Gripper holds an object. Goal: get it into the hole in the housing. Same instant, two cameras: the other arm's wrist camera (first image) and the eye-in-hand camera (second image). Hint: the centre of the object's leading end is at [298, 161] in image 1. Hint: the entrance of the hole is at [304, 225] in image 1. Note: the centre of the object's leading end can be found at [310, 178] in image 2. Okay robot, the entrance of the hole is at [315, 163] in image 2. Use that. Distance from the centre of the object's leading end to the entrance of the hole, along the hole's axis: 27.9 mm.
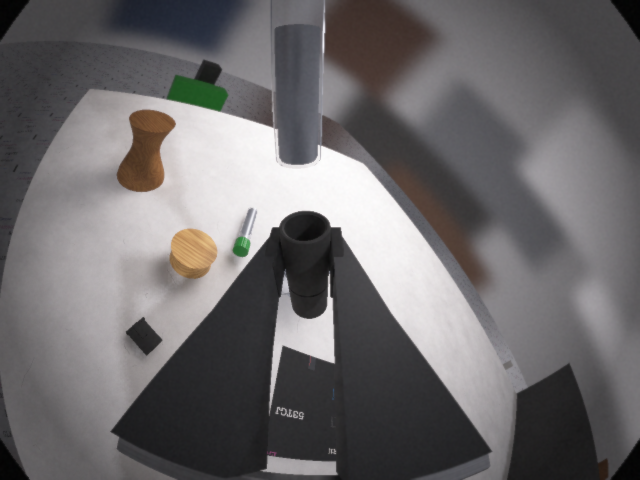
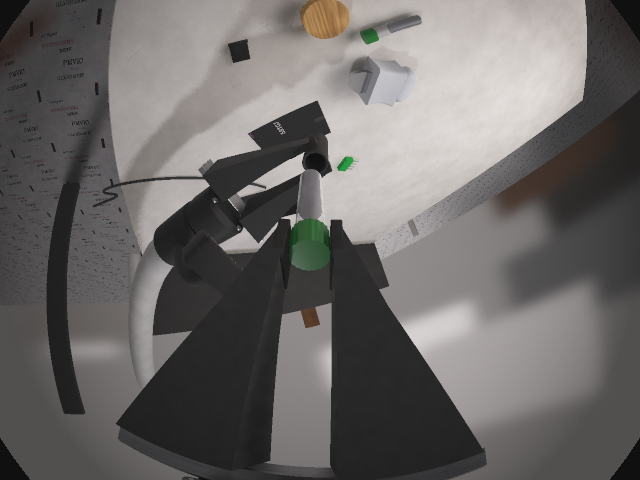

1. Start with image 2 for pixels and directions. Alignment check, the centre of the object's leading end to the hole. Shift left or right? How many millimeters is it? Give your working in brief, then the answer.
Tip at [310, 178], hole at [315, 163]
Gap along the axis ≈ 27.9 mm
Pushed straight in, it lands at [312, 163]
Its miss has a component of 2.3 px left
Scale that way ≈ 1.29 px/mm
Offset = 2.3 / 1.29 = 1.8 mm
So: 1.8 mm right
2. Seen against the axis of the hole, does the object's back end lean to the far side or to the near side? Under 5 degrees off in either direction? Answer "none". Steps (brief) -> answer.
If it were straight, the object would be seen about 25° from end-on
It's seen about 25° from end-on
Its back end leans 25 - 25 = 0°
So: none
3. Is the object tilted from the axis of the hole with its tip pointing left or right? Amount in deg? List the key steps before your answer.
Tip at [310, 178]
50 mm back along its center line: [310, 221]
If it were straight, that would be at [305, 221]
The difference has a component of 4.9 px right
At about 2.02 px/mm, that's 4.9 / 2.02 = 2.4 mm
Its back end leans asin(2.4 / 50) = 3° that way, so its tip points left
So: 3 degrees left
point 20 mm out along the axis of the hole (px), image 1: [302, 180]
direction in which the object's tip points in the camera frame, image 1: [-0.02, 0.76, 0.65]
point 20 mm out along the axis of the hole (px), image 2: [314, 173]
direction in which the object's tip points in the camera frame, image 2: [-0.03, -0.64, 0.76]
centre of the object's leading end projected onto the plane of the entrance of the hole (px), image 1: [302, 227]
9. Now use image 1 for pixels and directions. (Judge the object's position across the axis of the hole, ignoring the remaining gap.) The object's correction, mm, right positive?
1.0 mm
